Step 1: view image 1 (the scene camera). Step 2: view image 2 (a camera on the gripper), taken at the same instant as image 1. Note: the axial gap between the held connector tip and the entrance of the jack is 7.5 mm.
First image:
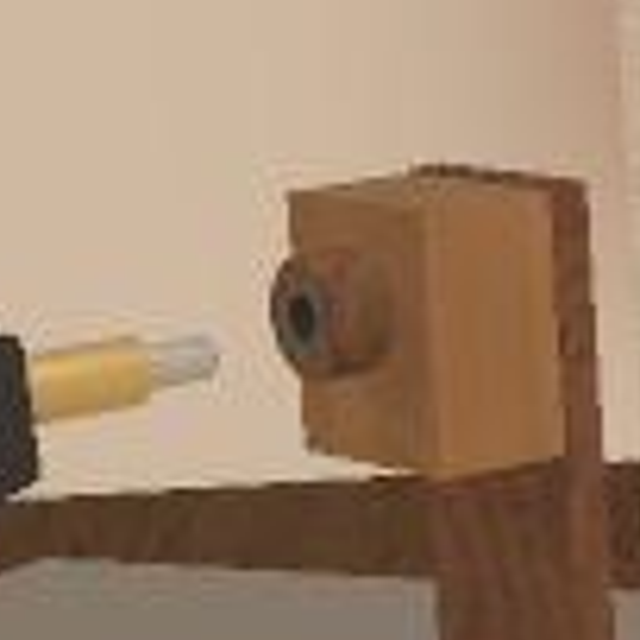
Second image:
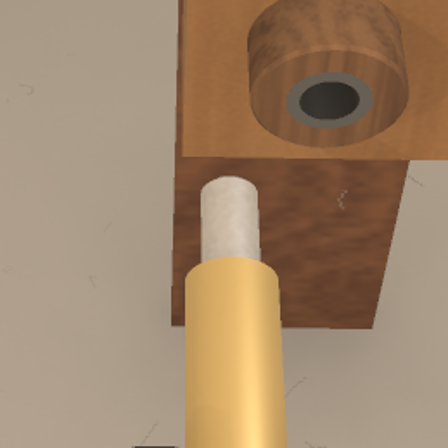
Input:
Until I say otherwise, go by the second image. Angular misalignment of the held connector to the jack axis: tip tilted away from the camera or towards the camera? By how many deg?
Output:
0 degrees
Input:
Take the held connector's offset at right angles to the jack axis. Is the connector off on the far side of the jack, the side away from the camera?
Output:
Yes
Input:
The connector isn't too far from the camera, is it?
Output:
Yes, it is.
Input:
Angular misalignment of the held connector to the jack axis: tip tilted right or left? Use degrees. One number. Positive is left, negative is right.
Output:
0
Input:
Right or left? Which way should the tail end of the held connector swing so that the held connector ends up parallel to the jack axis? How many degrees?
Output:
0 degrees
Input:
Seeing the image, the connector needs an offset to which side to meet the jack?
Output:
The right
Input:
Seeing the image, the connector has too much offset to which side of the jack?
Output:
The left
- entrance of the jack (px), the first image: (302, 319)
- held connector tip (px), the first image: (211, 356)
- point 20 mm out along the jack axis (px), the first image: (164, 344)
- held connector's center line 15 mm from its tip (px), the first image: (106, 375)
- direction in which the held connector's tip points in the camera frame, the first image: [0.80, -0.11, 0.59]
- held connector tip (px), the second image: (228, 187)
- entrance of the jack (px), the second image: (329, 100)
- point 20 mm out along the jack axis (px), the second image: (345, 271)
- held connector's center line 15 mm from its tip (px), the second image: (232, 320)
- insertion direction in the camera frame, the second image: [0.02, -0.73, 0.68]
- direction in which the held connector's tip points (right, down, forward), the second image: [0.02, -0.73, 0.68]
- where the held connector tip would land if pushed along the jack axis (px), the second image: (227, 128)
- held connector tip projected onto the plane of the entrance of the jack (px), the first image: (262, 347)
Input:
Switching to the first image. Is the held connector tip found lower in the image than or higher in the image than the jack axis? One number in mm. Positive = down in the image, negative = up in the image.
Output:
2.5
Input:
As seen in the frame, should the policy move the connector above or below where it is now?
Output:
Above
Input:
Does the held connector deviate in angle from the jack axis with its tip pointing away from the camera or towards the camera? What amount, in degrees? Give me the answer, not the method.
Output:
0 degrees
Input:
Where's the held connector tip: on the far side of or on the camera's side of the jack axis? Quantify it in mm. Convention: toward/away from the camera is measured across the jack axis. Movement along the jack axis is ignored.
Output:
10.6 mm to the far side
